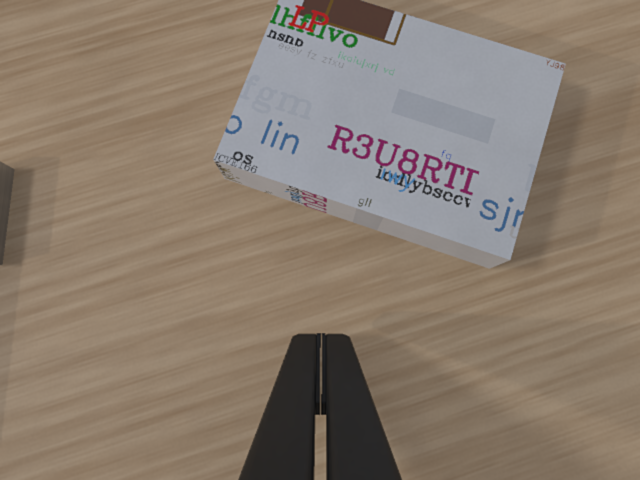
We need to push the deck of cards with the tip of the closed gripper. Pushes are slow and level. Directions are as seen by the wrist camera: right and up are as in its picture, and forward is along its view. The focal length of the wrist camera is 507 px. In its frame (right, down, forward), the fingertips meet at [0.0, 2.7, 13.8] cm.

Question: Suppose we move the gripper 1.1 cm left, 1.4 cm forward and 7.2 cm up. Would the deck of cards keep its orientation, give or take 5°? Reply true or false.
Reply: false

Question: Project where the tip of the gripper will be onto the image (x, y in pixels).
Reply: [285, 89]

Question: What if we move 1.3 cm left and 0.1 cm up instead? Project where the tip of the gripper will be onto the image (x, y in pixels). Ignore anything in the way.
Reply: [272, 334]
